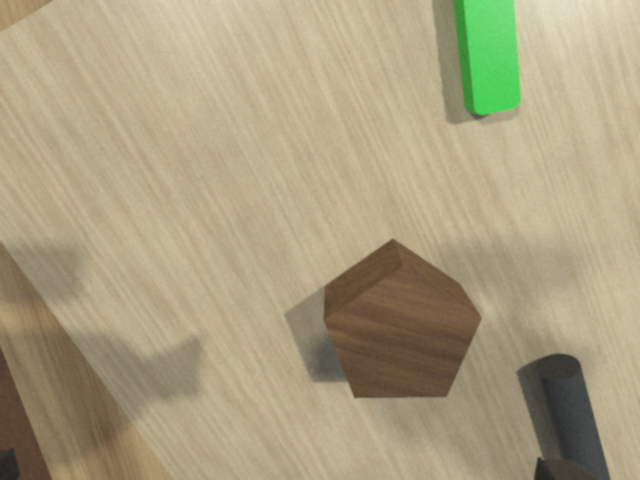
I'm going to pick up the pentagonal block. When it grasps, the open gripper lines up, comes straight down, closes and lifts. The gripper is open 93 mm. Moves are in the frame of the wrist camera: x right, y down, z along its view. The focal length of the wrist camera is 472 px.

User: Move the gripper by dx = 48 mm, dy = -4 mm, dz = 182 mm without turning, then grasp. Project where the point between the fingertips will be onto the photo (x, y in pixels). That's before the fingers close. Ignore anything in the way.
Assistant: (390, 305)

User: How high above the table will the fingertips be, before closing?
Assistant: 17 mm

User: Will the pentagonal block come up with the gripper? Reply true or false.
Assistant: true
